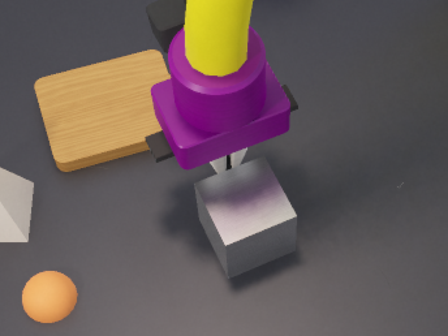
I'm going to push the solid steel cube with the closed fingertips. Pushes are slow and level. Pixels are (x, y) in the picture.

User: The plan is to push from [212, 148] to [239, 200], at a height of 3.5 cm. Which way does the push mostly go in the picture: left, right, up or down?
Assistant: down

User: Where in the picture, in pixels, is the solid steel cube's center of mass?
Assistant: [246, 217]

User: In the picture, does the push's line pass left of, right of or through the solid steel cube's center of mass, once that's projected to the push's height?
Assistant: Through it

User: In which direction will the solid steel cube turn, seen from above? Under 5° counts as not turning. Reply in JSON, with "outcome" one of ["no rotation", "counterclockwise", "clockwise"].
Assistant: {"outcome": "no rotation"}
